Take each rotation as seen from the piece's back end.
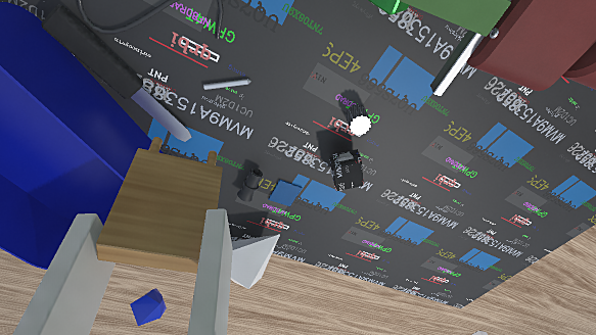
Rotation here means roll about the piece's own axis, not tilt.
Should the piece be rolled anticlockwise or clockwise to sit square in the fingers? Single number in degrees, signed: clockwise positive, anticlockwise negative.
-18
